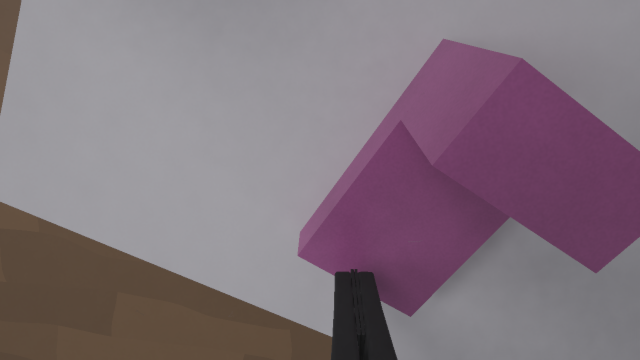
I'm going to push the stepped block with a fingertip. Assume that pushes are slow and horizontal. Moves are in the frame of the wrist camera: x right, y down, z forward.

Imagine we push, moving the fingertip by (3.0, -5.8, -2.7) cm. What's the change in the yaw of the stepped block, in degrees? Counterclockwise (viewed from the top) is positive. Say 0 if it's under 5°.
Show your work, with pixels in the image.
The push goes from (353, 285) to (480, 84).
In the image, it goes mostly up.
The center of mass is at (459, 177). Projected to the push's height, it's at (464, 184).
The push's line passes left of the center of mass.
Pushing up, left of the center of mass, turns it clockwise.
Answer: -26

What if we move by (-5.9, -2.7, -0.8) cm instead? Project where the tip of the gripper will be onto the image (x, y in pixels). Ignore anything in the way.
(158, 201)
